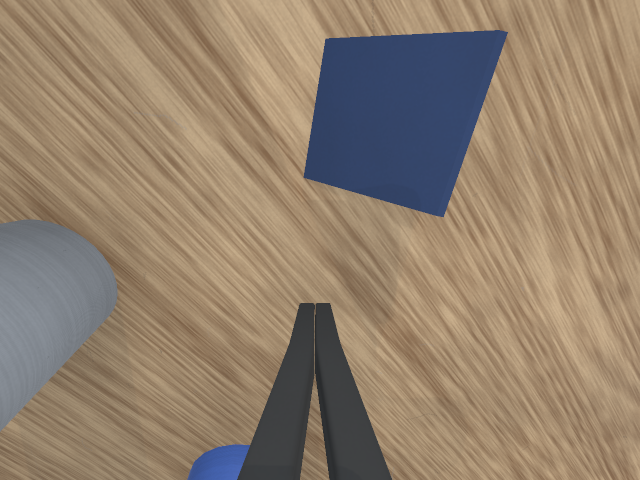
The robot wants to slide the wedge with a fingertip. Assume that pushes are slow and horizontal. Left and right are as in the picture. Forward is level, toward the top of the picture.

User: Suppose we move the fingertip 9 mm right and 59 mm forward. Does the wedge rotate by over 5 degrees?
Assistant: Yes
